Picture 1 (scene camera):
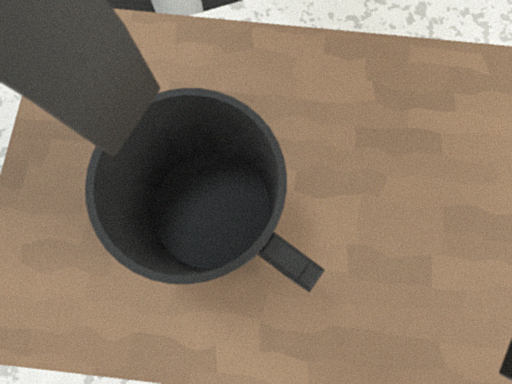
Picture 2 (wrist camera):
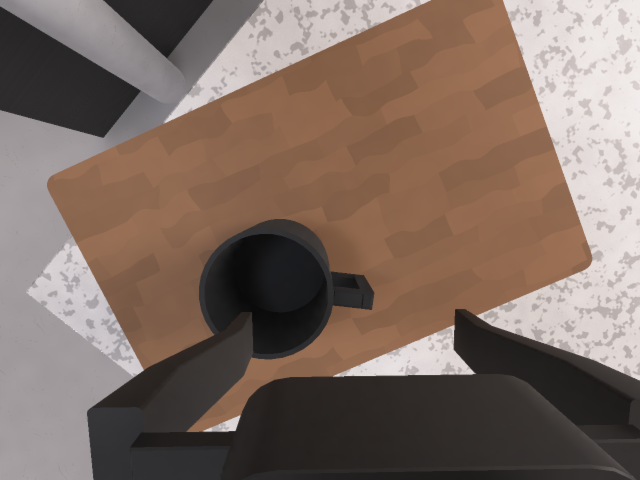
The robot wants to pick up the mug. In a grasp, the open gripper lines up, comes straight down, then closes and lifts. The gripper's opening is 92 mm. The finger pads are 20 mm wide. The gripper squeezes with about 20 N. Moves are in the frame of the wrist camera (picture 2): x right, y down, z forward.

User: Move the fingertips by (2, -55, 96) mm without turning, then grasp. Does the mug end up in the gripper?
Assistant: No.

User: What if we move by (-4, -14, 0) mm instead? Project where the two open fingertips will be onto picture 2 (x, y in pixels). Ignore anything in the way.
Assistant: (243, 303) and (445, 300)

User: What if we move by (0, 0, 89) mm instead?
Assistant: (276, 300) and (407, 298)
